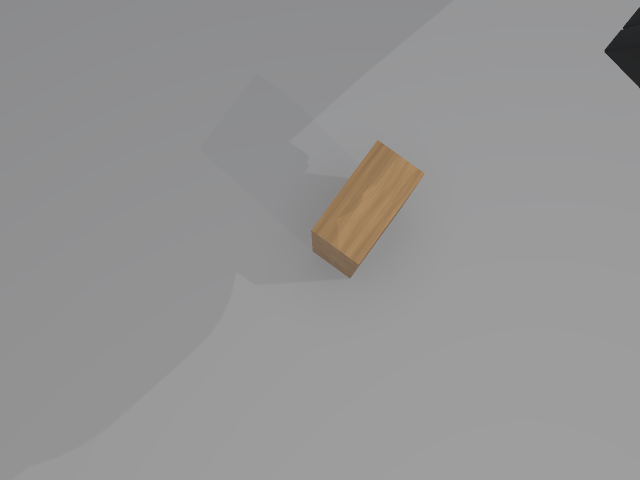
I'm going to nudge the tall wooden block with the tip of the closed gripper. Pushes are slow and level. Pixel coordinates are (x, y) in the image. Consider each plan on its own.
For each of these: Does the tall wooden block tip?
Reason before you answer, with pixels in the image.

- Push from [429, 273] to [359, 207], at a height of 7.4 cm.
Center of mass: [362, 217]
The push is 7.4 cm up, and the edge of the base is 1.3 cm past the center of mass.
Tipping takes table friction over about 0.2, and most tables have more.
Answer: Yes

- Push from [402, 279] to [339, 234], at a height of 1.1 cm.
Center of mass: [362, 217]
The push is 1.1 cm up, and the edge of the base is 1.4 cm past the center of mass.
Tipping takes table friction over about 1.3, and most tables have less.
Answer: No
